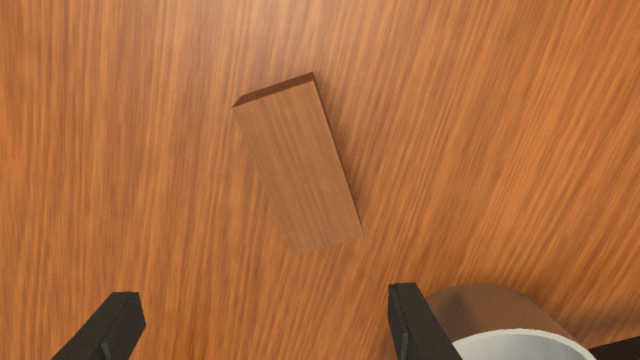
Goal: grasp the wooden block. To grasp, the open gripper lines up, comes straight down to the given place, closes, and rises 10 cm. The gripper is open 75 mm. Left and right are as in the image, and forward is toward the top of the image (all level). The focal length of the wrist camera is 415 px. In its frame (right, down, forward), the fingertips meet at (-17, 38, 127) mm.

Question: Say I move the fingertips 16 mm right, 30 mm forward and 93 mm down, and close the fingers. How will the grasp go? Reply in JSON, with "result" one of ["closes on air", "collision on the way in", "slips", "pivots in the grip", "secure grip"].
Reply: {"result": "secure grip"}
